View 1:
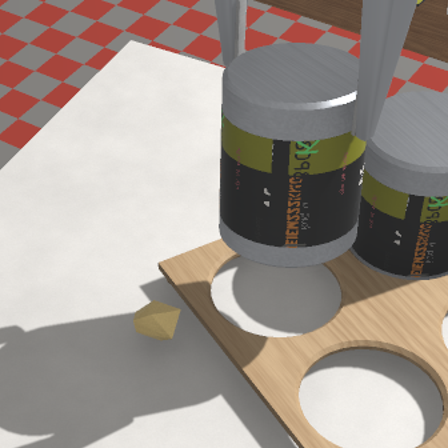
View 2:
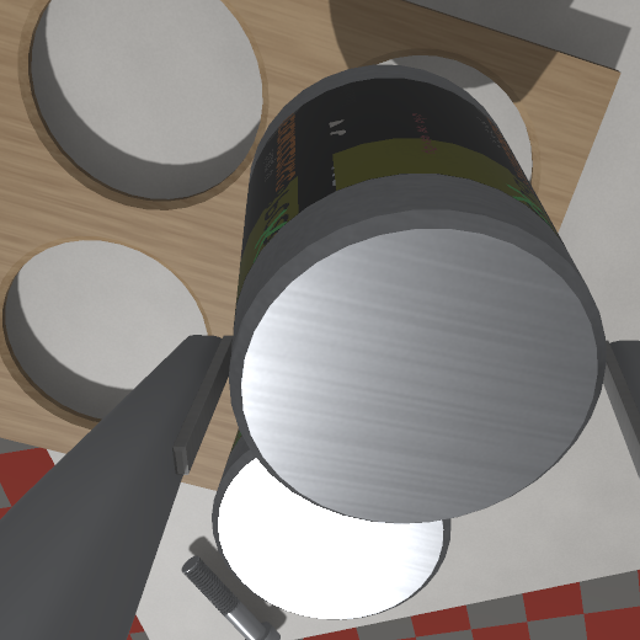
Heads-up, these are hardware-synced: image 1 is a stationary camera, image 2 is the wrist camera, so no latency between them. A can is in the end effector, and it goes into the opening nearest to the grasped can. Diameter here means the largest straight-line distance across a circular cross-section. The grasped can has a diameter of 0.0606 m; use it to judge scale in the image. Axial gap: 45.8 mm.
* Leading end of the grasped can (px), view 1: [287, 232]
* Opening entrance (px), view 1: [276, 286]
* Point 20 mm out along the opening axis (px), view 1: [278, 256]
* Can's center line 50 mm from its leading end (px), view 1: [293, 132]
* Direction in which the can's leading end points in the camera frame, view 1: [0.06, 0.80, 0.60]
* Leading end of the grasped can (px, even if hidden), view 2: [382, 196]
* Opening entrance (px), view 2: [421, 173]
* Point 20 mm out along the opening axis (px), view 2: [421, 194]
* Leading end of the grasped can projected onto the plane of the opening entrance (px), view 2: [389, 148]
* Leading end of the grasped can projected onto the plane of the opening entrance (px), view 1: [280, 303]
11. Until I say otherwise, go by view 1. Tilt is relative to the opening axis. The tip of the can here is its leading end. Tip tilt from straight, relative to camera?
9° toward the camera.
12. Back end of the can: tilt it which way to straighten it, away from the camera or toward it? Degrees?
Toward the camera, 9°
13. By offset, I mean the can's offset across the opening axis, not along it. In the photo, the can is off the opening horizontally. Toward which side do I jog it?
The left side
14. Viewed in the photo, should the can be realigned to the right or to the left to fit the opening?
Left
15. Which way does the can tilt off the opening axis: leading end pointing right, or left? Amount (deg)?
Right, 1°
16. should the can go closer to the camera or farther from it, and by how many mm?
farther from the camera, 11.1 mm
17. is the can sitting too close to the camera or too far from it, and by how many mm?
too close to the camera, 11.1 mm
